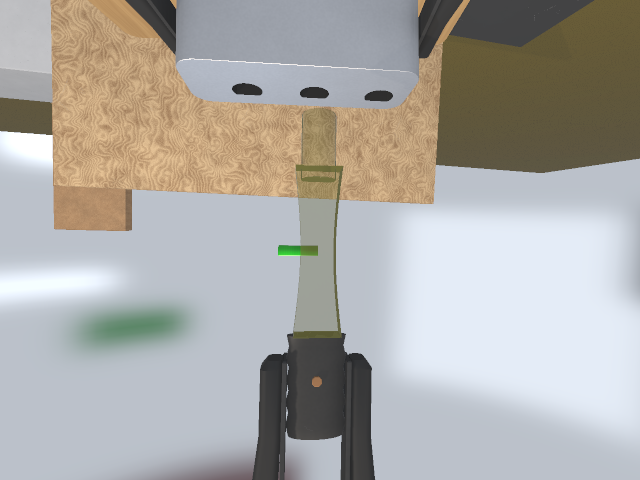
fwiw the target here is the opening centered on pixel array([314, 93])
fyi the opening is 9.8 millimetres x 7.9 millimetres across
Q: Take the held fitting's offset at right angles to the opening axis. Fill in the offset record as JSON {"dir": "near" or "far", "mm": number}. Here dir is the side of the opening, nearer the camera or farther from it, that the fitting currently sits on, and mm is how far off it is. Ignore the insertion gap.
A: {"dir": "near", "mm": 27.1}
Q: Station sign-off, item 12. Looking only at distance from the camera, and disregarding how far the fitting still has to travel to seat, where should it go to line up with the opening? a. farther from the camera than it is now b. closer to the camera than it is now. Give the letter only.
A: a
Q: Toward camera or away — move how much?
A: 27.1 mm away from the camera.
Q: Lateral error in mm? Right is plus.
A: 1.4 mm
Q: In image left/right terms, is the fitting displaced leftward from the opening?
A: No
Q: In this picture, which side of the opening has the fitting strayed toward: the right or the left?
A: It has strayed toward the right.
